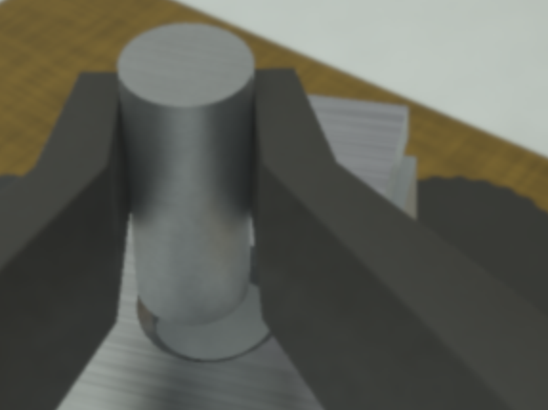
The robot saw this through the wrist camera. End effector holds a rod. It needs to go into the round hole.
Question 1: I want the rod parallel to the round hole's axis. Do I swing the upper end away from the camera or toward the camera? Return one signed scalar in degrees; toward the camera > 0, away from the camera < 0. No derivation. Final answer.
-1
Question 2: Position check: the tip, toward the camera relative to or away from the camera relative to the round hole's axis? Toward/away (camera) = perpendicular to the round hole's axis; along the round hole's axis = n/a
Away
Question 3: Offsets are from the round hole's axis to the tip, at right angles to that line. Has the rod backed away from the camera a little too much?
Yes
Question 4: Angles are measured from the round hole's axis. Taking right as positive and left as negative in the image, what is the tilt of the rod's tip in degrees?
-6°
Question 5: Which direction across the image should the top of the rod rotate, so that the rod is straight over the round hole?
Left
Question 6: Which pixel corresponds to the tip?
(192, 279)
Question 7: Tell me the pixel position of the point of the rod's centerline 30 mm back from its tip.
(187, 113)
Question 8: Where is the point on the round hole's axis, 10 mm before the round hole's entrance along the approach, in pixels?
(204, 248)
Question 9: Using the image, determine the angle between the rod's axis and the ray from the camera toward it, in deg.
40°
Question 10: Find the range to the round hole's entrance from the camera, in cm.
14.5 cm
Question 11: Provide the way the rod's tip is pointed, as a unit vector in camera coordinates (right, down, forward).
[0.02, 0.78, 0.63]
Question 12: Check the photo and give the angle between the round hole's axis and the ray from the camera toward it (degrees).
40°
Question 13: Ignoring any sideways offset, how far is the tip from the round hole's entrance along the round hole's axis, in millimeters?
2.6 mm
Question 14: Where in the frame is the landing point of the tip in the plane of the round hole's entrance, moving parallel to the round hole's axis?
(195, 291)
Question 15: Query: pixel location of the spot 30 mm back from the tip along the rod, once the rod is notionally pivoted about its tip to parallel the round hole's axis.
(160, 115)
